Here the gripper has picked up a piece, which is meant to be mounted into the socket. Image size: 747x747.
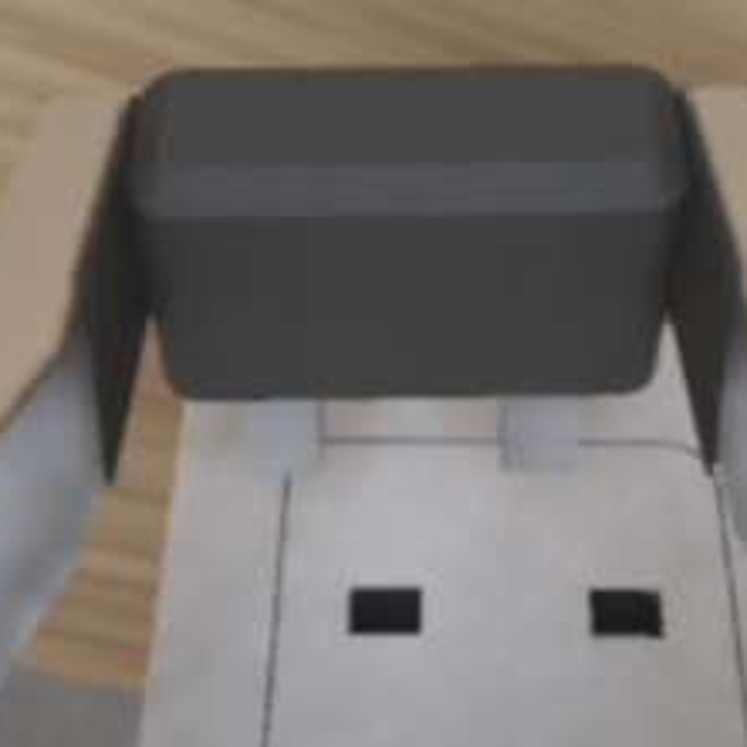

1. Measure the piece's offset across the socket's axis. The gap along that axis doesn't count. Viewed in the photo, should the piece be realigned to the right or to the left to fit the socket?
Right

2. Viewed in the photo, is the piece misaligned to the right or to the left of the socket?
Left

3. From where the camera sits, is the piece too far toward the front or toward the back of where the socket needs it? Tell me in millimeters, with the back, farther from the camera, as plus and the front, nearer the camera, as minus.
+7 mm

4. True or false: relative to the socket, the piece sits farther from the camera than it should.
True

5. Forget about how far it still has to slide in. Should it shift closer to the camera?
Yes
